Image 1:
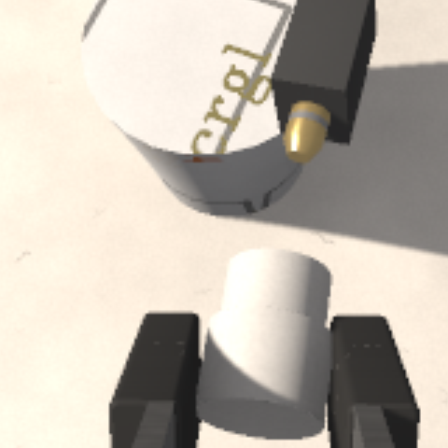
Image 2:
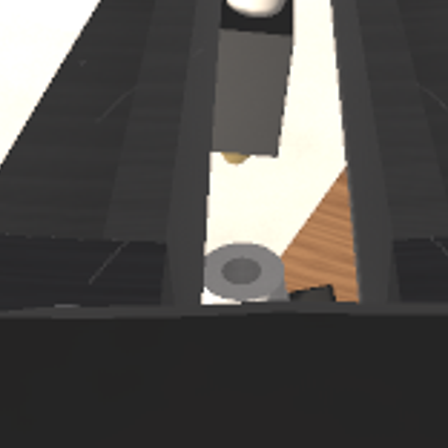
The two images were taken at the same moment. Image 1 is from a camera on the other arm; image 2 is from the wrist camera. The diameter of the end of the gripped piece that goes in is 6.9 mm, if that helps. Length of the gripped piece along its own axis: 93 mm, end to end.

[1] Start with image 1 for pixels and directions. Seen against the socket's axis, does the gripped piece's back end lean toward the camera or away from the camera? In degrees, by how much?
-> 5° toward

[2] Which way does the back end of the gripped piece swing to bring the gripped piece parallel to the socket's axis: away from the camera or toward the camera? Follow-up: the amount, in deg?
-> 5° away

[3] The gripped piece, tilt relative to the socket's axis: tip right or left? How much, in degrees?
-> 7° left

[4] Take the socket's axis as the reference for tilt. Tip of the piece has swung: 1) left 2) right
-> 1

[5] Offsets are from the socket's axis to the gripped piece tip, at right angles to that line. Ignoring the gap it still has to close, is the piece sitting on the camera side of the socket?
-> No
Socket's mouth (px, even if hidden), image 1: (280, 272)
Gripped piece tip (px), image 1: (298, 157)
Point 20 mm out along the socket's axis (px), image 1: (295, 164)
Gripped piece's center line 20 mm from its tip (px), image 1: (325, 62)
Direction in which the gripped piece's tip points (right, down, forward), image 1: [-0.25, 0.92, -0.29]
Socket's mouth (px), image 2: (241, 271)
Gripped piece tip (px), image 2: (234, 157)
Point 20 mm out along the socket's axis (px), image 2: (237, 192)
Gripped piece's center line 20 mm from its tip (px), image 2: (246, 70)
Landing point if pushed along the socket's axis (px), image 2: (240, 253)
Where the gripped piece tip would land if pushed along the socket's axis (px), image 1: (280, 285)
